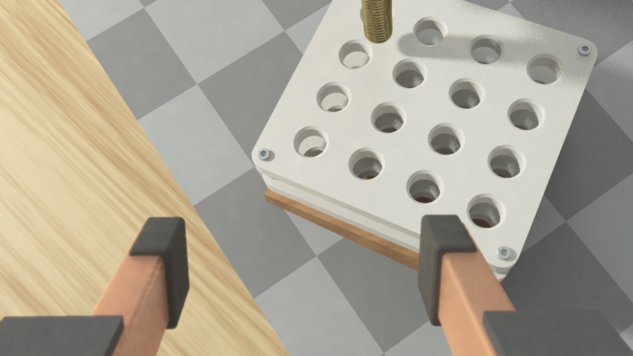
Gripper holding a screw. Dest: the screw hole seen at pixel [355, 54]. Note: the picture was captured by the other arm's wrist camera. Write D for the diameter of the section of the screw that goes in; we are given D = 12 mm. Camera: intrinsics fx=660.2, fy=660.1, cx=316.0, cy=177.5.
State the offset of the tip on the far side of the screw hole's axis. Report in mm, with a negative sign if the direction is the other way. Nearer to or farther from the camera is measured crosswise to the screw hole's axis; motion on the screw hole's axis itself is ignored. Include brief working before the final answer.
Tip at (378, 32), screw hole at (355, 54)
Gap along the axis ≈ 8.2 mm
Pushed straight in, it lands at (379, 42)
Its miss has a component of 9.0 px to the far side
Scale that way ≈ 2.04 px/mm
Offset = 9.0 / 2.04 = 4.4 mm
=> 4.4
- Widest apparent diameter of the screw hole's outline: 29 px
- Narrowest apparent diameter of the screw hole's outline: 25 px
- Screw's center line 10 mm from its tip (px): (377, 18)
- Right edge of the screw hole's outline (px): (370, 52)
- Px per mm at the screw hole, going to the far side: 2.0
